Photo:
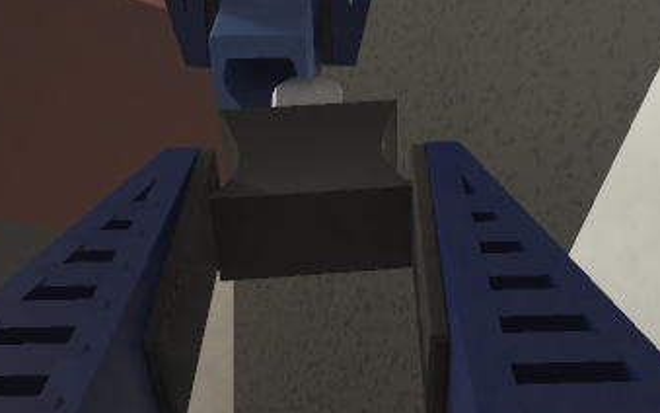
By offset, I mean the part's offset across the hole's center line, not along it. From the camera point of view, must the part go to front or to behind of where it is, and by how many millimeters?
To behind, 2.5 mm
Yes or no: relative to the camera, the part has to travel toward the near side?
No
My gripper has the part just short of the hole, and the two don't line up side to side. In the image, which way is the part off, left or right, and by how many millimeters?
Right, 7.4 mm
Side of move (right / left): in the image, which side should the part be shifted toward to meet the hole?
Left
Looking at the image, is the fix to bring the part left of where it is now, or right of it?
The fix is to bring it left.
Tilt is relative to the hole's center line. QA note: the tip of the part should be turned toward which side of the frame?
Right
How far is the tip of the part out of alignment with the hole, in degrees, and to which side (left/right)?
4 degrees, left
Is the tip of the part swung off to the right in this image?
No.
